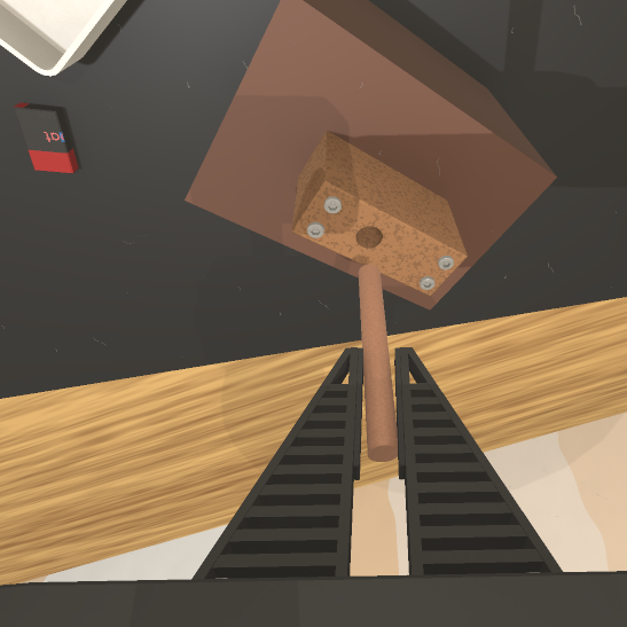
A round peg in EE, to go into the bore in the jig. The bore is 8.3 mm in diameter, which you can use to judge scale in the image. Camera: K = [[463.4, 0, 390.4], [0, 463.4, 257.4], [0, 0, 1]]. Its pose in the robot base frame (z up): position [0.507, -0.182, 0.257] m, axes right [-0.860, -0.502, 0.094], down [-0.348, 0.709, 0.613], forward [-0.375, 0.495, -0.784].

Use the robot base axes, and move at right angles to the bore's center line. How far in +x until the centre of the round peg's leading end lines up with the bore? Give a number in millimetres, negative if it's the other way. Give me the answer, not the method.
-1

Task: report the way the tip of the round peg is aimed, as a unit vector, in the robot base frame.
[0.00, -0.01, -1.00]

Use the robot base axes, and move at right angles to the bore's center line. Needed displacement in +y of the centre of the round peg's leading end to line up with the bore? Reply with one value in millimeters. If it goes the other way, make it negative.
-1

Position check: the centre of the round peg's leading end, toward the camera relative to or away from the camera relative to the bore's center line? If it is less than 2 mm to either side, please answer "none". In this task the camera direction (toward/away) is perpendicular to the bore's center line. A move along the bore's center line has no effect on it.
none

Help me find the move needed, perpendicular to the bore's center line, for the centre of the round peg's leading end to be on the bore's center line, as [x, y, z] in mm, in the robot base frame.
[-0.5, -1.0, 0.0]

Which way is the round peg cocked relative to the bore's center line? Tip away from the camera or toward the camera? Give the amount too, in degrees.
0°
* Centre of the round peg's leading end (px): (369, 272)
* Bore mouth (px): (369, 237)
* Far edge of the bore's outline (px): (370, 248)
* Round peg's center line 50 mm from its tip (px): (382, 436)
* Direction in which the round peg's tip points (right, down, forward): [-0.09, -0.62, 0.78]
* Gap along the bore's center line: 16 mm
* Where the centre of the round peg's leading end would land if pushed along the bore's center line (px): (366, 238)
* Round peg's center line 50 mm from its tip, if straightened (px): (383, 435)
